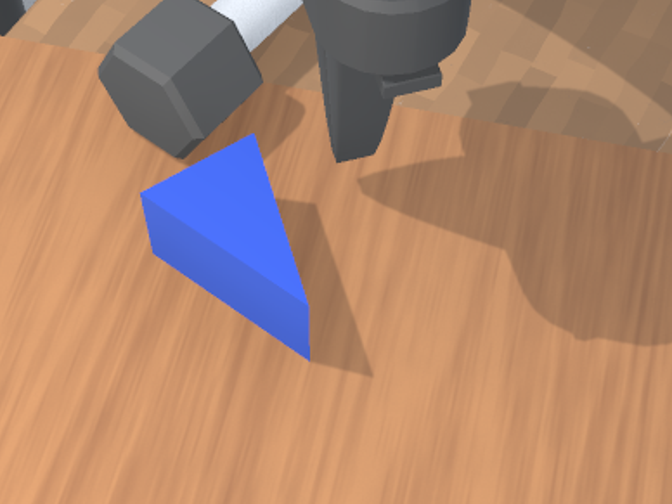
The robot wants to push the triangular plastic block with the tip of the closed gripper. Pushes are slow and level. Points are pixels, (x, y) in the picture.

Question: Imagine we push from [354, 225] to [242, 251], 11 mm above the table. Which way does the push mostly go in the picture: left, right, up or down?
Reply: left

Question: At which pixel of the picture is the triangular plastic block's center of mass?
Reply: [236, 239]

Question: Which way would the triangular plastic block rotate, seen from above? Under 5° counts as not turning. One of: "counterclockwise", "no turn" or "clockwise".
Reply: no turn
